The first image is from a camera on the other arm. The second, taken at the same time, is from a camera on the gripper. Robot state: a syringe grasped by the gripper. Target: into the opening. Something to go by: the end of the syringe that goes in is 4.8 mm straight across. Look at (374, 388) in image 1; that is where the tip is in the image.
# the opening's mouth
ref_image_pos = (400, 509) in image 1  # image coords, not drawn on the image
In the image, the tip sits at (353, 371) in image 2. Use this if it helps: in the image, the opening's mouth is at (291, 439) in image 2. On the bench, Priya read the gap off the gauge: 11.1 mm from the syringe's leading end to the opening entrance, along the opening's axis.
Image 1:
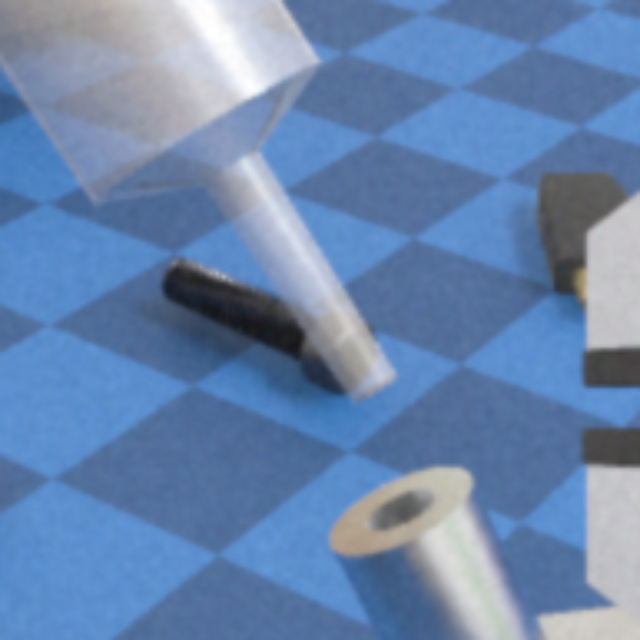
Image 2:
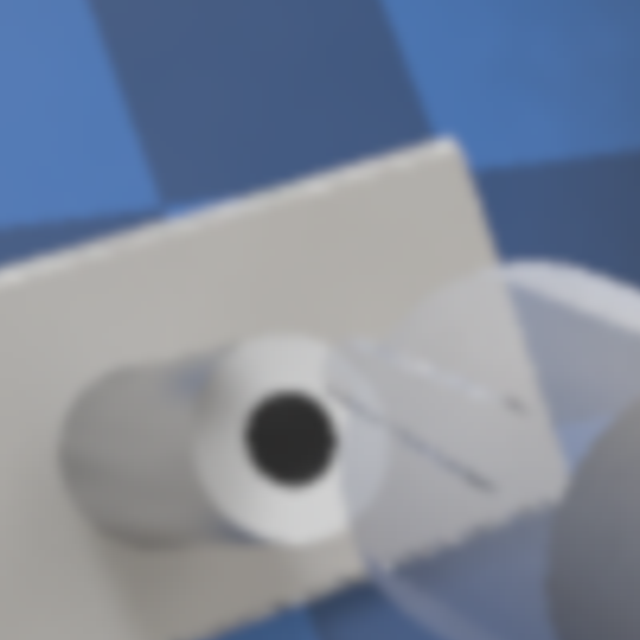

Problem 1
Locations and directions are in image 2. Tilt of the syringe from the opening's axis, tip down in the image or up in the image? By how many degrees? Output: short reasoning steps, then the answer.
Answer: Tip at (353, 371)
30 mm back along its center line: (585, 488)
If it were straight, that would be at (600, 329)
The difference has a component of 155.8 px down in the image
At about 20.64 px/mm, that's 155.8 / 20.64 = 7.5 mm
Its tail end leans asin(7.5 / 30) = 14° that way, so its tip points up in the image
So: Up, 14°

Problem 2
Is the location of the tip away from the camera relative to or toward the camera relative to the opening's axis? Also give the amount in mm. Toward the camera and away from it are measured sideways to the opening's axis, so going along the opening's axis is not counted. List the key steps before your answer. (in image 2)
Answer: Image 2: tip at (353, 371), opening at (291, 439)
Image 1: tip at (374, 388), opening at (400, 509)
Let g be the gap along the axis, d the offset away from image 2's camera, and s the offset downward in image 2
s ≈ -3.4 mm
In image 2 it looks 4.1 mm out along the axis: 0.38 g + 0.92 d + 0.02 s = 4.1
In image 1 it looks 9.3 mm out along the axis: 0.92 g - 0.26 d + 0.29 s = 9.3
Solving: g = 11.2 mm, d = -0.1 mm
So: Toward, 0.1 mm

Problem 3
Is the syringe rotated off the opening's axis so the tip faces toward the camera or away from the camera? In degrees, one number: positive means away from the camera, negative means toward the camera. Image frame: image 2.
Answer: 4

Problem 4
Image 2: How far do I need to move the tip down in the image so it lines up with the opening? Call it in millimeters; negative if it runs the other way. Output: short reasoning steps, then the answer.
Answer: Tip at (353, 371), opening at (291, 439)
Gap along the axis ≈ 11.1 mm
Pushed straight in, it lands at (279, 384)
Its miss has a component of 55.8 px up in the image
Scale that way ≈ 16.67 px/mm
Offset = 55.8 / 16.67 = 3.3 mm
So: 3.3
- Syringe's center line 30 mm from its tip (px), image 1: (155, 52)
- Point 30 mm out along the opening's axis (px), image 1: (237, 177)
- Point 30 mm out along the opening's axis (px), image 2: (512, 410)
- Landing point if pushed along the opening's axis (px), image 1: (432, 507)
